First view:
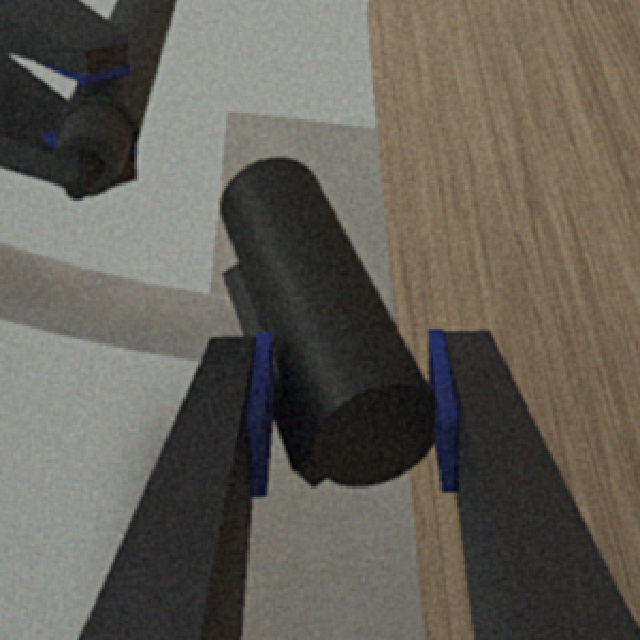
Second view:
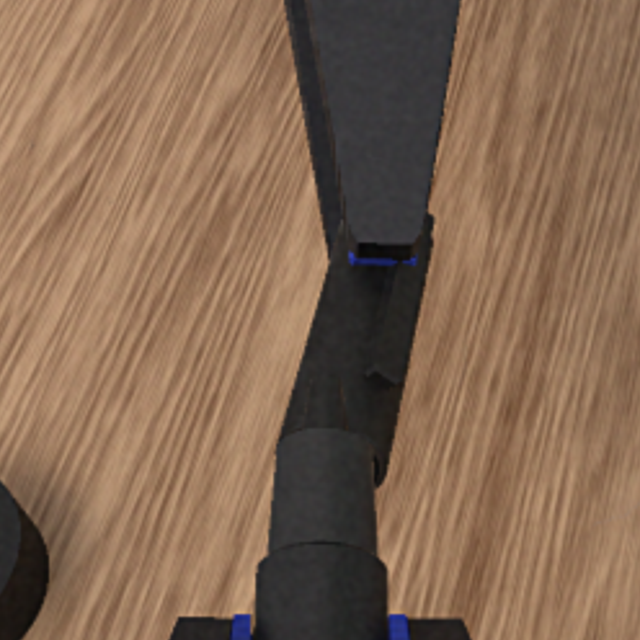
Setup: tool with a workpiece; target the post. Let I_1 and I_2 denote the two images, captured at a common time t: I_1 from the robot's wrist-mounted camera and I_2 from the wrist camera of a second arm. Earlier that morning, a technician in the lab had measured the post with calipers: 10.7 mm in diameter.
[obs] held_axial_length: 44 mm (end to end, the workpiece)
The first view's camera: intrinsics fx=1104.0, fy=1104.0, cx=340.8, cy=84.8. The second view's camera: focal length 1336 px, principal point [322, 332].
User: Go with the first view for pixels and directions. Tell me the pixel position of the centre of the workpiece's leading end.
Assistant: [269, 200]
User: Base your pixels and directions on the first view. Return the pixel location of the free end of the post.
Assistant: [76, 189]
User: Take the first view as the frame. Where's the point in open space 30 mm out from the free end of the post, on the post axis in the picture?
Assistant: [34, 301]
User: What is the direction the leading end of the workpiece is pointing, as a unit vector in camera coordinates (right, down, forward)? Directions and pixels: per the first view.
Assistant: [-0.30, -0.46, 0.84]
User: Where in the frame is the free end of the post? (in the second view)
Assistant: [325, 381]
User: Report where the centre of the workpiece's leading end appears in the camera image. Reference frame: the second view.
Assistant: [330, 463]
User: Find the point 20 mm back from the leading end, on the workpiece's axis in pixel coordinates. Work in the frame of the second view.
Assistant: [358, 351]
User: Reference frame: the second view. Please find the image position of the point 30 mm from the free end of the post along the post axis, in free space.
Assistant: [330, 158]
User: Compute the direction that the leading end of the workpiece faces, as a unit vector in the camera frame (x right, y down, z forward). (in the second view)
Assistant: [-0.19, 0.67, -0.72]
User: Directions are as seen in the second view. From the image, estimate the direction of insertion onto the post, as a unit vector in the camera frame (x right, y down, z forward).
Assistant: [-0.02, 0.83, -0.55]
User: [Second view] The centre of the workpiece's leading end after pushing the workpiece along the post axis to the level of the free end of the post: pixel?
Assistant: [330, 496]
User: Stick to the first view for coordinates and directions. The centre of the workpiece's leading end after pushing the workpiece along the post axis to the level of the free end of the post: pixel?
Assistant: [269, 186]
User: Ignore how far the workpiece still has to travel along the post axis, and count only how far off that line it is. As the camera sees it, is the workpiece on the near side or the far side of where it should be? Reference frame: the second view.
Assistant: the far side
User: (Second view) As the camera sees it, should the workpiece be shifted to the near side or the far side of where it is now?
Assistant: the near side
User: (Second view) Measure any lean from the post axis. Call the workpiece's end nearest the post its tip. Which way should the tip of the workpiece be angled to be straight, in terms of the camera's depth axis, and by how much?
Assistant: Away from the camera, 14°
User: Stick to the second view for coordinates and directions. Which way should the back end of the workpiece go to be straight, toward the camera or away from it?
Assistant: Toward the camera, by 14°.
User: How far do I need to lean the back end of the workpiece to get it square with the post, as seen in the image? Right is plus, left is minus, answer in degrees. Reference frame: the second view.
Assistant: -10°
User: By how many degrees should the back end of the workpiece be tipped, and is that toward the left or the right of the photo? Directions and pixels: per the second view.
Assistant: 10°, toward the left.
